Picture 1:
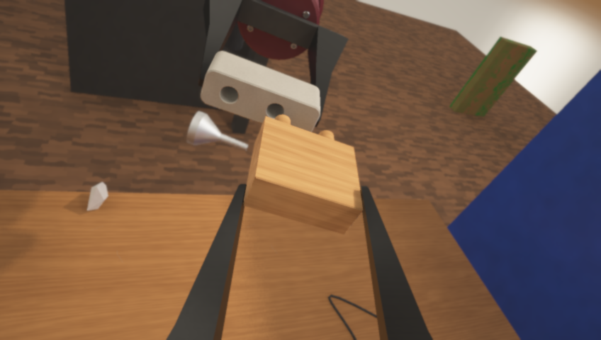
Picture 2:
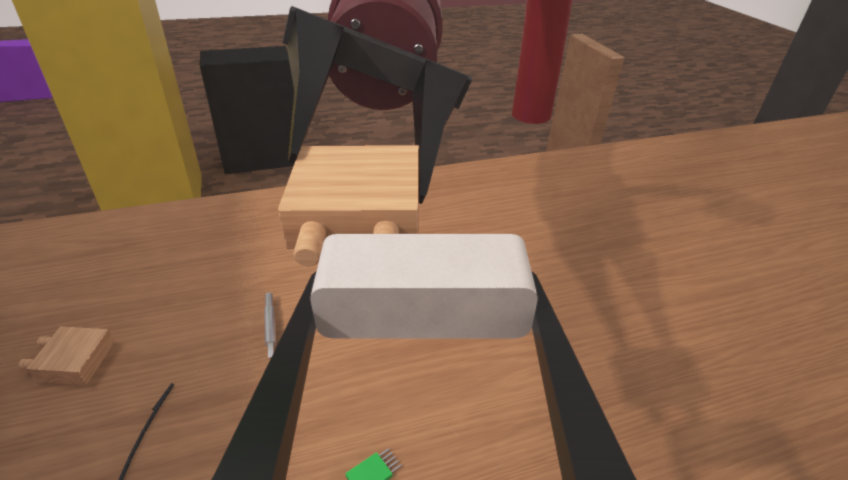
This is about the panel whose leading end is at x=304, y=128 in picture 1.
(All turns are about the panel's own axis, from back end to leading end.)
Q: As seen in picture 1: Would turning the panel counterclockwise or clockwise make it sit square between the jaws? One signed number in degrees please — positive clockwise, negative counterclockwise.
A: -22
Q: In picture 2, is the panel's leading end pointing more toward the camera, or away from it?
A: toward
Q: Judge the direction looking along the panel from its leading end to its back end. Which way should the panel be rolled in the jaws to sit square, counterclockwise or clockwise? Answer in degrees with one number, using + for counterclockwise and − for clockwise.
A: -22
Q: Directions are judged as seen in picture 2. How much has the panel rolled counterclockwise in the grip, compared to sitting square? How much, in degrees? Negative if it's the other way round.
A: 22
